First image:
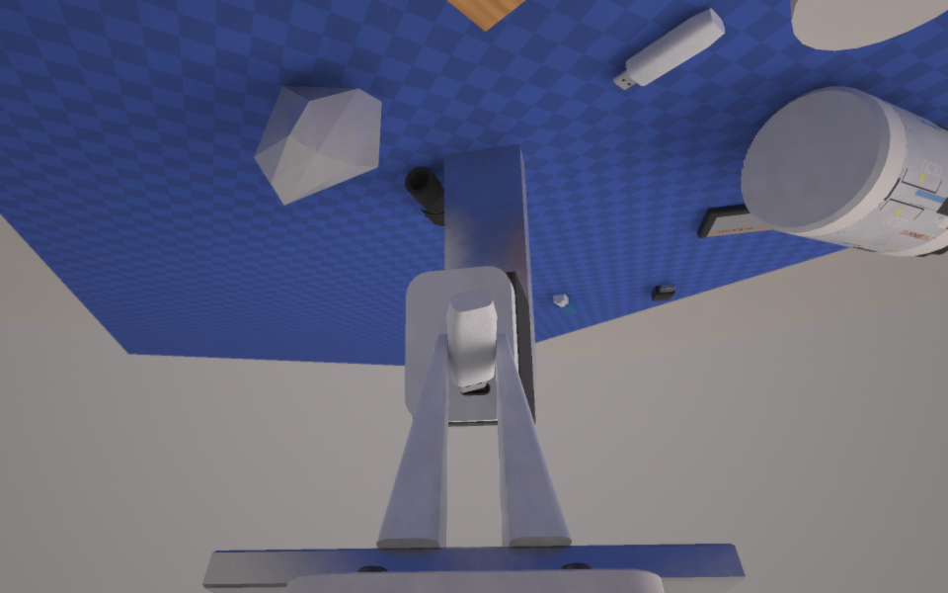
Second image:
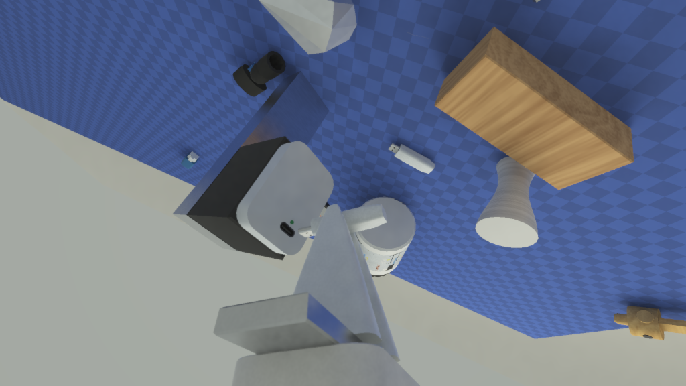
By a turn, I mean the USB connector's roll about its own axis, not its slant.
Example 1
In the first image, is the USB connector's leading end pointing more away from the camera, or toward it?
Away
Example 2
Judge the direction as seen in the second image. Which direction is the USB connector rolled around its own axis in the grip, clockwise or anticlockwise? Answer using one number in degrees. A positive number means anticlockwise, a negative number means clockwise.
16
